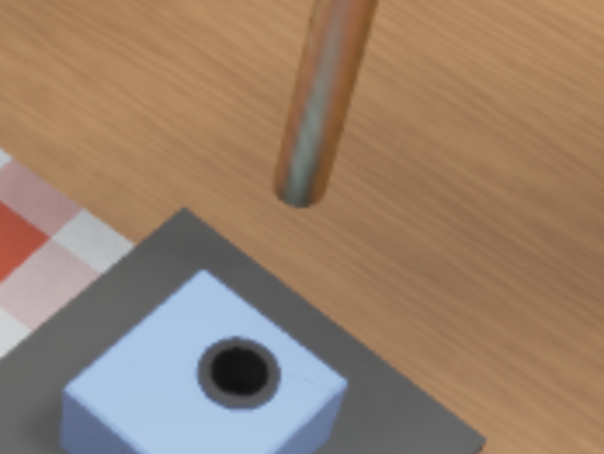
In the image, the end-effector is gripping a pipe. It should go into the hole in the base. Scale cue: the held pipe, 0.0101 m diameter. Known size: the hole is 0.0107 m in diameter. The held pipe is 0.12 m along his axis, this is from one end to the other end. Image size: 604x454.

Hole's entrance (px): (239, 371)
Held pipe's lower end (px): (299, 186)
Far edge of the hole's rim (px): (245, 348)
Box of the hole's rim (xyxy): [209, 347, 268, 397]
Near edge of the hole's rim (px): (233, 396)
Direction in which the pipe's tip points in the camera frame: [-0.05, 0.46, 0.89]
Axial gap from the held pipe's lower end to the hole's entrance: 9 mm
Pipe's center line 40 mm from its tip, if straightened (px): (339, 26)
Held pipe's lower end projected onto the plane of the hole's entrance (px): (291, 216)
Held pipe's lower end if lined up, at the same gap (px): (245, 344)
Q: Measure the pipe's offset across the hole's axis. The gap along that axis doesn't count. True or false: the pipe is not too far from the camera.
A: False
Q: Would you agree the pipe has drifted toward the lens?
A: No
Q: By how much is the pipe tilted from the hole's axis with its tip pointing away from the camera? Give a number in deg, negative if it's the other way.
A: 0
